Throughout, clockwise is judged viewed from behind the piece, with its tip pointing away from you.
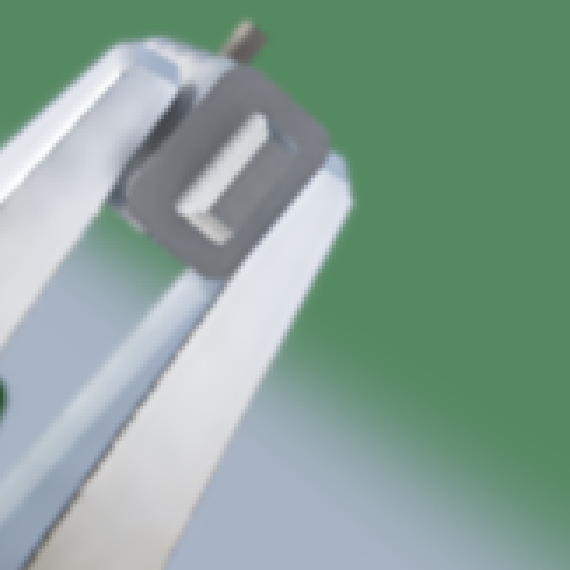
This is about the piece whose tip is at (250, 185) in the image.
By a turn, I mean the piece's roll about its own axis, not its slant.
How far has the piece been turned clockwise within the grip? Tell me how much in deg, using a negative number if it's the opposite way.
-10.7
